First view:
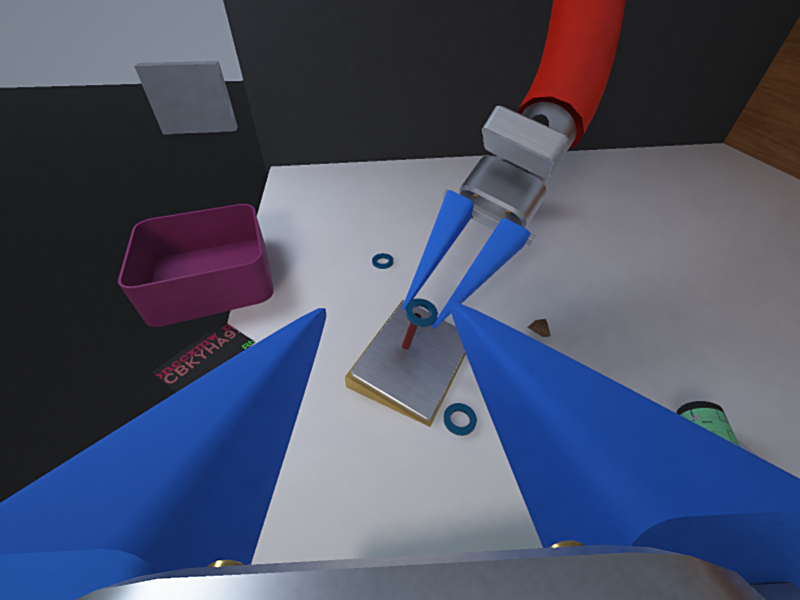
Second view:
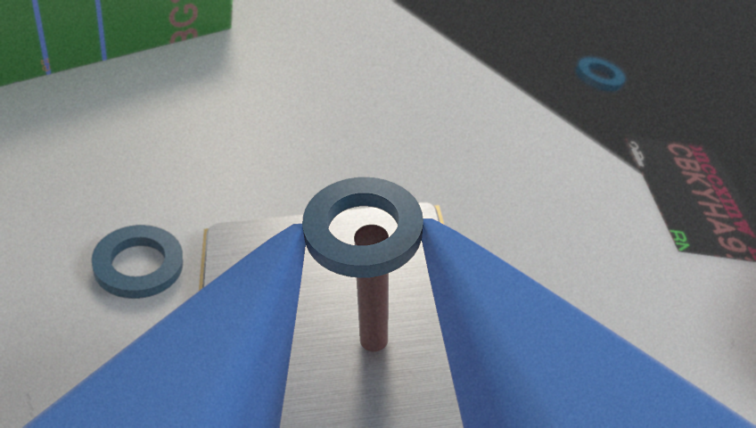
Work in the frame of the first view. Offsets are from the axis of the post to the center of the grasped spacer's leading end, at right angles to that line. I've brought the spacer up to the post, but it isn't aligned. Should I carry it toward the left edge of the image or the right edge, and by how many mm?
The left edge, 2.4 mm

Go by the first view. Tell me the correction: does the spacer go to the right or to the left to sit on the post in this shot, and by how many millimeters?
To the left, 2.4 millimeters

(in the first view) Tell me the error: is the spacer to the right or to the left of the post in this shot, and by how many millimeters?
To the right, 2.4 millimeters

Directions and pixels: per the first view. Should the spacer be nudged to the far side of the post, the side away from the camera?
No
